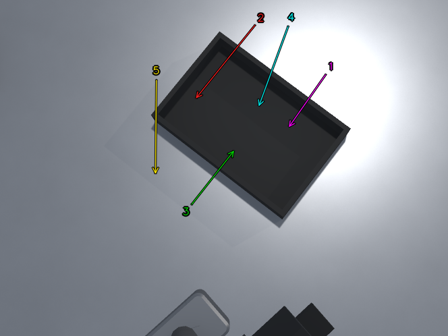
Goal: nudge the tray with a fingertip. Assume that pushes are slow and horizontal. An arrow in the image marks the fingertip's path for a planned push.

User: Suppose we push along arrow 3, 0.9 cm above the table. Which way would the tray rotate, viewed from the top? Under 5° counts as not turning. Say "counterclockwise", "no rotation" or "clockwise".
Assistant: no rotation
